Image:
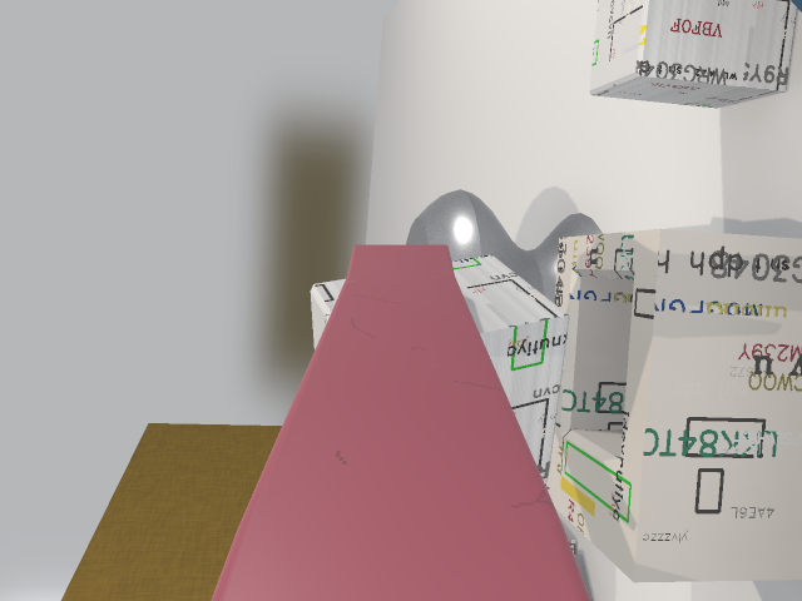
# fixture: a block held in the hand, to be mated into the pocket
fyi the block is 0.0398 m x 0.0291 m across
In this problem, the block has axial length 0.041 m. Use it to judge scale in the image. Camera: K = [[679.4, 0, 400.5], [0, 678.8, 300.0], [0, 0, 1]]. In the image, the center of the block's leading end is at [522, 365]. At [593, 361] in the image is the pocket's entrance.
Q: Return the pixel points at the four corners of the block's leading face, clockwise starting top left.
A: [497, 259], [569, 316], [548, 475], [487, 403]

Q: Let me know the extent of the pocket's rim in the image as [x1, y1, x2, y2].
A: [563, 276, 629, 462]

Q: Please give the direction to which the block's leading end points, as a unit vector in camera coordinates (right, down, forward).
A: [0.93, -0.17, 0.32]

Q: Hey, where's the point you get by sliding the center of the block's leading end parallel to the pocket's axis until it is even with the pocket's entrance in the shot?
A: [636, 369]

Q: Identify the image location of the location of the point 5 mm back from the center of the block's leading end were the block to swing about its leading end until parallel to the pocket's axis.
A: [500, 364]

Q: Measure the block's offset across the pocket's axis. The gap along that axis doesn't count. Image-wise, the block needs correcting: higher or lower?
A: Higher

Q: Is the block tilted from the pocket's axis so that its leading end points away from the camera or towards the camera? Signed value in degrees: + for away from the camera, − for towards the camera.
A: 9

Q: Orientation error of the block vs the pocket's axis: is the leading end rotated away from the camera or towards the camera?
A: Away

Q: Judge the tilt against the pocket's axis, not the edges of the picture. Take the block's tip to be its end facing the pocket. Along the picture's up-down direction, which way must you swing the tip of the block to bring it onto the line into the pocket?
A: Downward

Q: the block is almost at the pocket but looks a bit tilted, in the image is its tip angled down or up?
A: its tip is angled up.

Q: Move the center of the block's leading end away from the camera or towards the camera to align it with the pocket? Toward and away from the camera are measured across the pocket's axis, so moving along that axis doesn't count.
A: Away

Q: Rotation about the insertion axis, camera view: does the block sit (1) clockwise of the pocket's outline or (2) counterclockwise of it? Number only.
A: 1

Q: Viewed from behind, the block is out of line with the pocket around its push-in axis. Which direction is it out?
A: Clockwise

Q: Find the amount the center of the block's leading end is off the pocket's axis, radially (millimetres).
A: 22
